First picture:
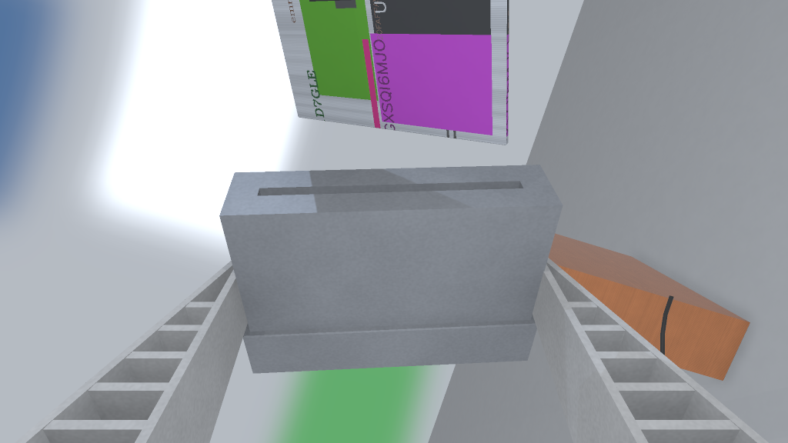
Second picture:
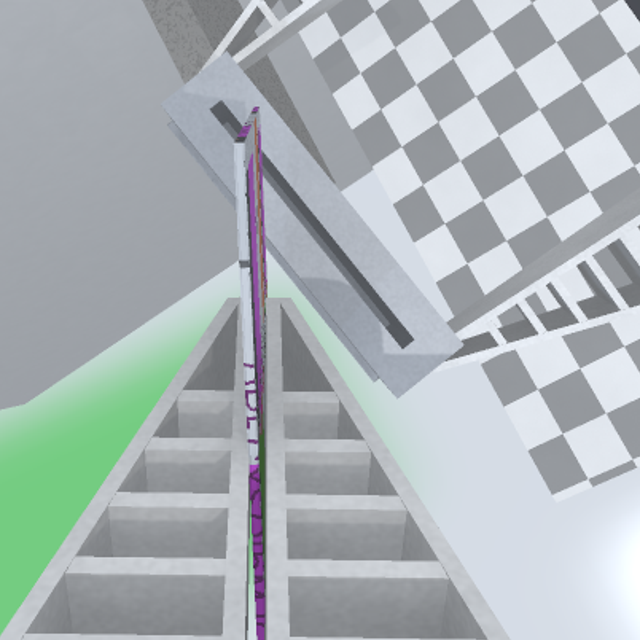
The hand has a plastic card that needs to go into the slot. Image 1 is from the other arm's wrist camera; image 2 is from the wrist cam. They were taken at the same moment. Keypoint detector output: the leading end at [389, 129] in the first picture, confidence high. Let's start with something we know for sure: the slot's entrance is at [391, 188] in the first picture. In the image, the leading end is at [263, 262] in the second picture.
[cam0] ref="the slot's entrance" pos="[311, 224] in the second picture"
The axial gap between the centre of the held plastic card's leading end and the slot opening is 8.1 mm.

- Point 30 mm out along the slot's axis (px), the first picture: [393, 46]
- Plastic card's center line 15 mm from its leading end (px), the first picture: [381, 59]
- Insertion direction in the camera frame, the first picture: [-0.01, 0.79, 0.62]
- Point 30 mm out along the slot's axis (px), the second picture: [321, 221]
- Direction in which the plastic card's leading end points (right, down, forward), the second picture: [0.02, -0.14, 0.99]
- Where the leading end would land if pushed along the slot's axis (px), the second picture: [263, 261]
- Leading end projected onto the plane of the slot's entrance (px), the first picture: [389, 160]

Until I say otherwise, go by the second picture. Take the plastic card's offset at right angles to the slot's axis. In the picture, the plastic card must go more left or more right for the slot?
More right

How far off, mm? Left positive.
9 mm

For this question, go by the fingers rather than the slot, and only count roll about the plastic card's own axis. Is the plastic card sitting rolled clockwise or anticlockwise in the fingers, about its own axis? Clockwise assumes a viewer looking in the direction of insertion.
Anticlockwise

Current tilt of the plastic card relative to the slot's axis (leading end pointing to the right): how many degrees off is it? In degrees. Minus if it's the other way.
+0.9

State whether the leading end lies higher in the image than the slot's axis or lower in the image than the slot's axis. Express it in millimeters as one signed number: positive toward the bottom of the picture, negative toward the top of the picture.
+7

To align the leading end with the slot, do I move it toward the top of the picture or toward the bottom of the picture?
Up

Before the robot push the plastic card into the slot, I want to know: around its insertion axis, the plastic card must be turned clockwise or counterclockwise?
Counterclockwise

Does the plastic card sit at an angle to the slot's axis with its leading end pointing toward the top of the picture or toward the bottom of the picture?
Up

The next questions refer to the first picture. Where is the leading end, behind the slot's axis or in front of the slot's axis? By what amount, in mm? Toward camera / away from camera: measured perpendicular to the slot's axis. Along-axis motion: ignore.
11 mm behind
